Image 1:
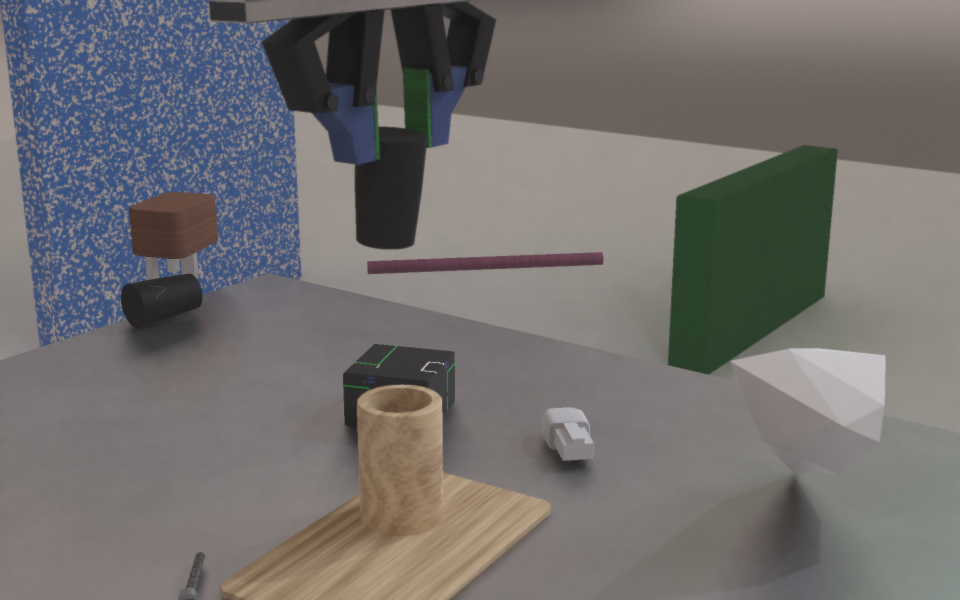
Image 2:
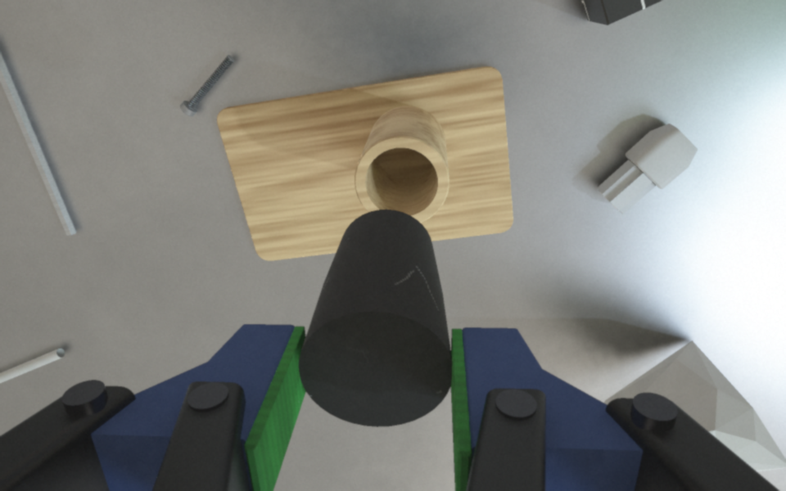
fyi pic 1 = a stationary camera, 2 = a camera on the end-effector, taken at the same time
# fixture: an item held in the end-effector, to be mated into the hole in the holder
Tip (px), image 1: (385, 240)
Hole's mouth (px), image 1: (399, 400)
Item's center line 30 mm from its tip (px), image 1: (390, 148)
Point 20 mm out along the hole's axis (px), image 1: (398, 342)
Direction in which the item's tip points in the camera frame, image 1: [-0.08, 0.94, 0.33]
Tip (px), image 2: (386, 250)
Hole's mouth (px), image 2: (401, 183)
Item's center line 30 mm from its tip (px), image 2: (377, 352)
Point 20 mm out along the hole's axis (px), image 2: (397, 208)
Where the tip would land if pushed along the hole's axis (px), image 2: (400, 168)
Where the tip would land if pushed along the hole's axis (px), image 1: (388, 396)
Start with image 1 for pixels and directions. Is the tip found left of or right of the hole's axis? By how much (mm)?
Left, 3 mm
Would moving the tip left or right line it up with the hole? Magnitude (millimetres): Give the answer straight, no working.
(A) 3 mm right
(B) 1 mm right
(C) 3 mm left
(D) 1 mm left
A
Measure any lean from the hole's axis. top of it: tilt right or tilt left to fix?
left
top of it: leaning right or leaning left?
right
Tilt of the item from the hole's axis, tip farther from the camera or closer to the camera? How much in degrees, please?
Farther, 2°
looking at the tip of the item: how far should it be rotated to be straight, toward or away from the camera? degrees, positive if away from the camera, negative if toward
-2°
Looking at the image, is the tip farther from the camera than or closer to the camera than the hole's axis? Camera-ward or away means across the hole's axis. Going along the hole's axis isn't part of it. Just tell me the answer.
Farther
